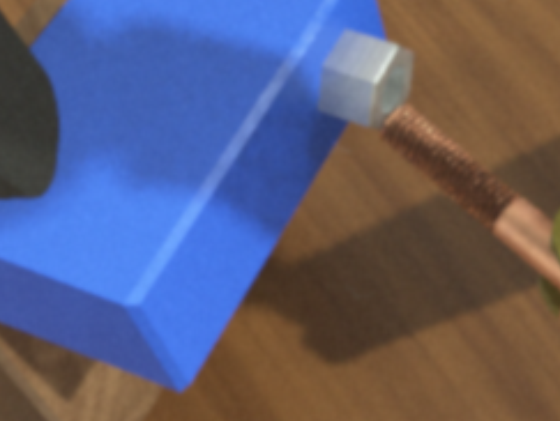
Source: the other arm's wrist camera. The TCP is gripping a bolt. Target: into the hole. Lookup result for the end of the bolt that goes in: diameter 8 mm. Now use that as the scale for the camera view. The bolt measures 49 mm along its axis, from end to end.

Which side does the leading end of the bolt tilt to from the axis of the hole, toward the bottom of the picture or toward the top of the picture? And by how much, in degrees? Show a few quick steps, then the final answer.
Leading end at (394, 121)
30 mm back along its center line: (525, 230)
If it were straight, that would be at (554, 174)
The difference has a component of 62.0 px toward the bottom of the picture
At about 5.98 px/mm, that's 62.0 / 5.98 = 10.4 mm
Its tail end leans asin(10.4 / 30) = 20° that way, so its leading end points toward the top of the picture
Final answer: 20° up
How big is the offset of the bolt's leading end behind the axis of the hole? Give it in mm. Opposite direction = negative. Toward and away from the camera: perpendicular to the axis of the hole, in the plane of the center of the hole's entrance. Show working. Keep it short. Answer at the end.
Leading end at (394, 121), hole at (393, 89)
Gap along the axis ≈ 1.4 mm
Pushed straight in, it lands at (387, 119)
Its miss has a component of 4.5 px away from the viewer
Scale that way ≈ 2.15 px/mm
Offset = 4.5 / 2.15 = 2.1 mm
Final answer: +2.1
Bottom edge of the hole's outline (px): (384, 113)
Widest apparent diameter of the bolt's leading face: 45 px
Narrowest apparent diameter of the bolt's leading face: 14 px
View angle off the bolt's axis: 72°
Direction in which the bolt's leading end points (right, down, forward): [-0.77, -0.60, 0.22]
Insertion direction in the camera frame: [-0.93, -0.29, 0.23]
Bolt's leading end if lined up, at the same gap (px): (400, 91)
